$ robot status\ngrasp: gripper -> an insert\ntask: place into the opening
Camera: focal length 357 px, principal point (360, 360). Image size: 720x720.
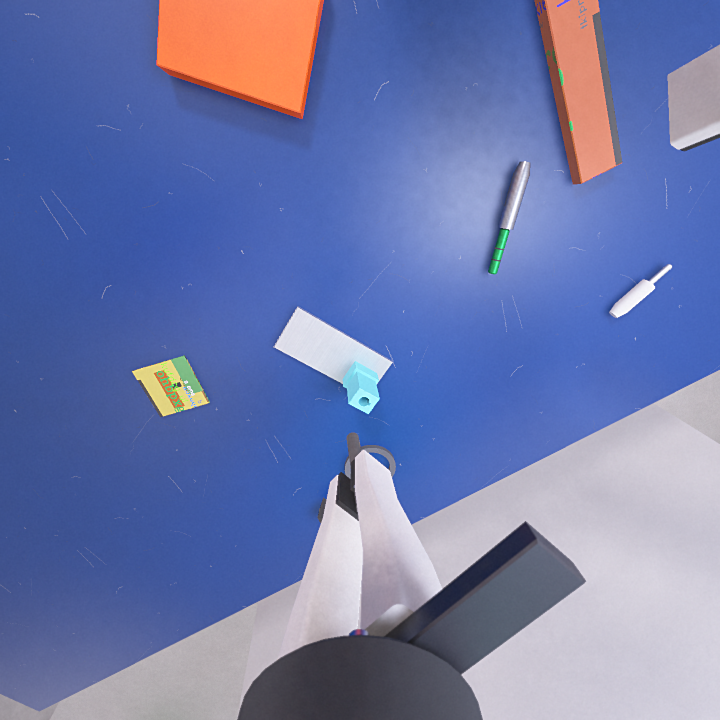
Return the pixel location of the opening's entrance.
(364, 401)
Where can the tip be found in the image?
(352, 437)
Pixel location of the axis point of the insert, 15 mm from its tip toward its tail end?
(355, 452)
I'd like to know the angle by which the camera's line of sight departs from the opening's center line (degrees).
31°
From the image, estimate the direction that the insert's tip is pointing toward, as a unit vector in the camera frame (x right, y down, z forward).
[-0.11, -0.35, 0.93]
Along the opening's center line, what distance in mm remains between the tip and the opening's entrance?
34.9 mm
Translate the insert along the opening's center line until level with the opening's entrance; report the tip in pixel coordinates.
(349, 406)
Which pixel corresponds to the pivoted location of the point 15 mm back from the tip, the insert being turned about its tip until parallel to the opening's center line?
(354, 454)
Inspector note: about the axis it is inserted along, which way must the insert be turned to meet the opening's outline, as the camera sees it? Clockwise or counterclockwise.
counterclockwise
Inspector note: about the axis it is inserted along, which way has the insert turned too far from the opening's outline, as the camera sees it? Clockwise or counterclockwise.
clockwise
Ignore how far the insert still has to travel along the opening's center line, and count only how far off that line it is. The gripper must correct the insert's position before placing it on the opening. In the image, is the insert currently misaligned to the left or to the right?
To the left
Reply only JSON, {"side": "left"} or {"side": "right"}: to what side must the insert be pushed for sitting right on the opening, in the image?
{"side": "right"}
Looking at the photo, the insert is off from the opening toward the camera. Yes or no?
No
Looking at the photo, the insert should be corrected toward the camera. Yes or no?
Yes
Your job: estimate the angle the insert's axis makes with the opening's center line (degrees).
4°
